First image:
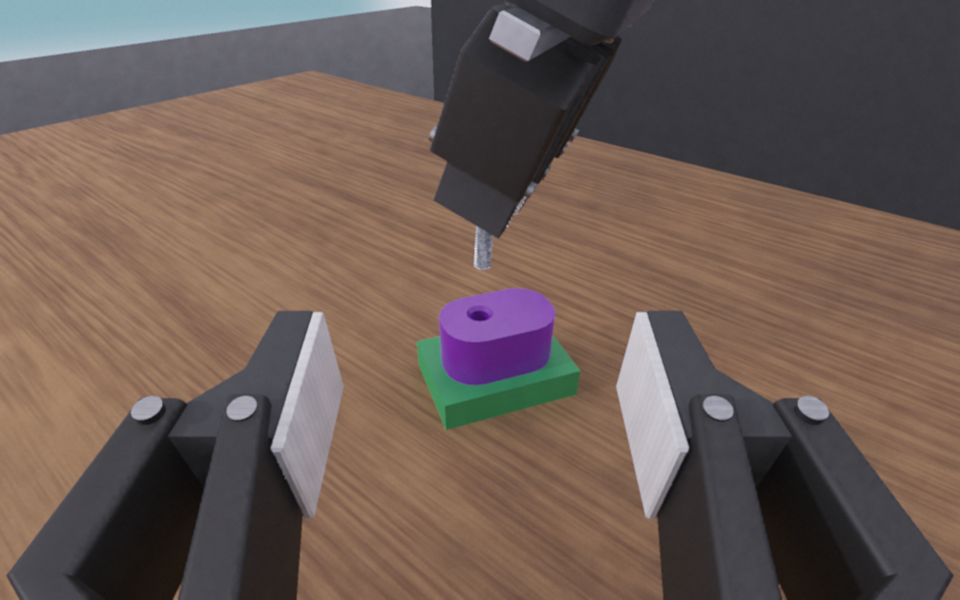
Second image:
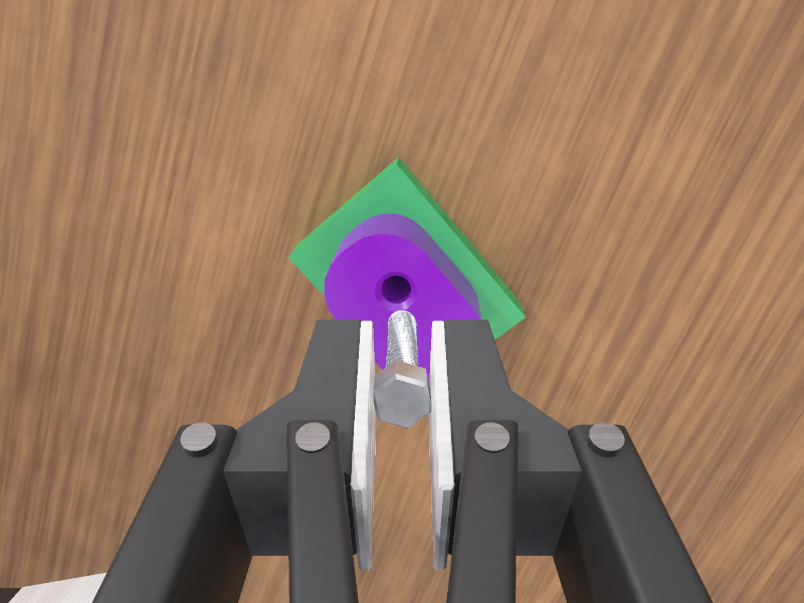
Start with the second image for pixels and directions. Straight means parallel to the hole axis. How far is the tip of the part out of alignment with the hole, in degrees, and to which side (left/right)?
2 degrees, left
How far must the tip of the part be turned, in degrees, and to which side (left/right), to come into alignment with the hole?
2 degrees, right
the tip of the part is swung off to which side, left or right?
left
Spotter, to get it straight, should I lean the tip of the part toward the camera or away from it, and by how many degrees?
Away from the camera, 2°
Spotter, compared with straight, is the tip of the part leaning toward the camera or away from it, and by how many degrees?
Toward the camera, 2°
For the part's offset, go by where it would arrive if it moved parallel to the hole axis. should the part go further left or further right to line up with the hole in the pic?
further left
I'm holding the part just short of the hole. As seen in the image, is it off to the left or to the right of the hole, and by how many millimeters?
To the right, 2.2 mm
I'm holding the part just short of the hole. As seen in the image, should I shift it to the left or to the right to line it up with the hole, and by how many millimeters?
To the left, 2.2 mm
